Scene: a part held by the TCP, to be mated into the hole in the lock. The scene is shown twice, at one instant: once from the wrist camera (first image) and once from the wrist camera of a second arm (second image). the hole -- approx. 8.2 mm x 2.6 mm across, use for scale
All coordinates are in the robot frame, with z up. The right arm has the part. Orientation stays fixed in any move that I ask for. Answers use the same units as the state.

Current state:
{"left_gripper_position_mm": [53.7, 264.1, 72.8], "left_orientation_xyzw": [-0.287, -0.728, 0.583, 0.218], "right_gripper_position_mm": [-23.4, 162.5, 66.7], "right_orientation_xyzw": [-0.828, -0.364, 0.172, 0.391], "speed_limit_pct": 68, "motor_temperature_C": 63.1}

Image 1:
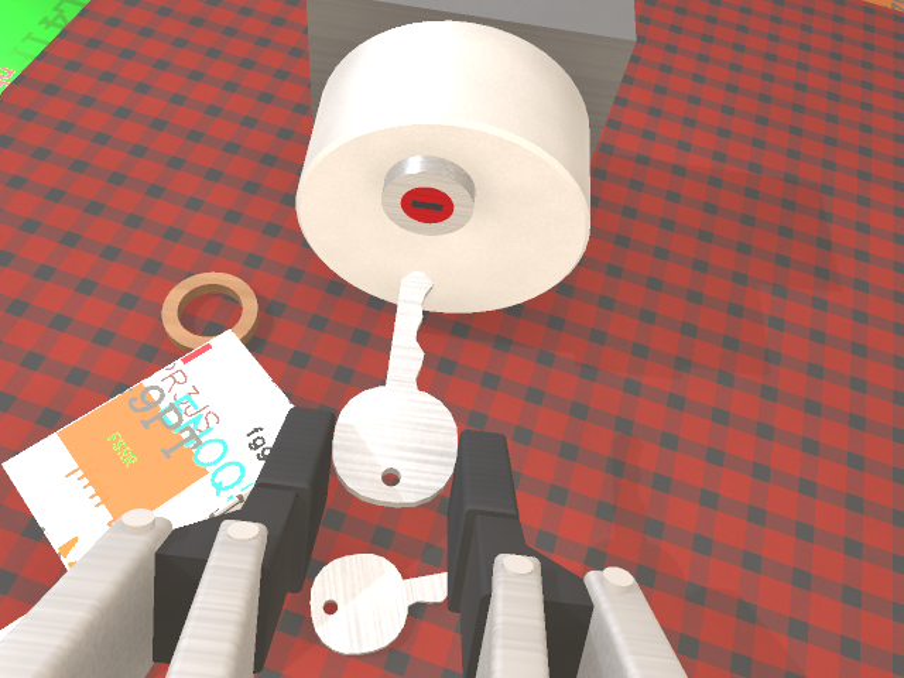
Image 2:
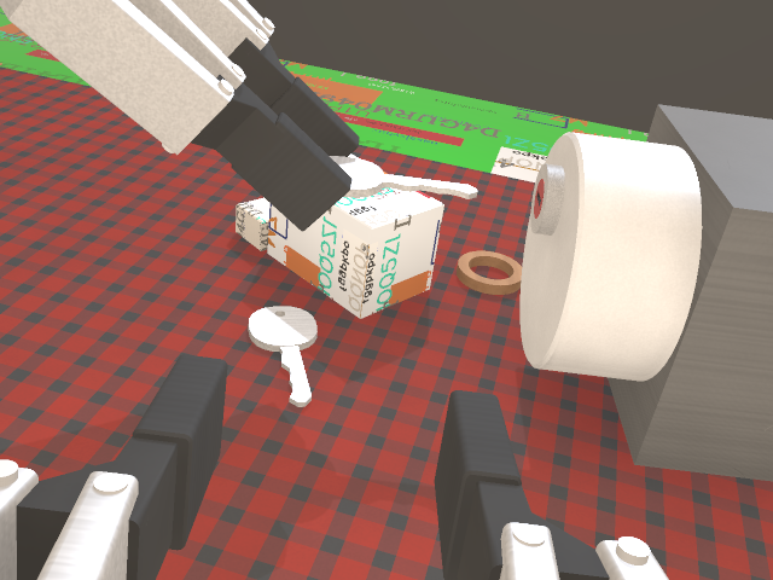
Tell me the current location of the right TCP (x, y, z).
[-23.4, 162.5, 66.7]

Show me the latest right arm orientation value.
[-0.828, -0.364, 0.172, 0.391]
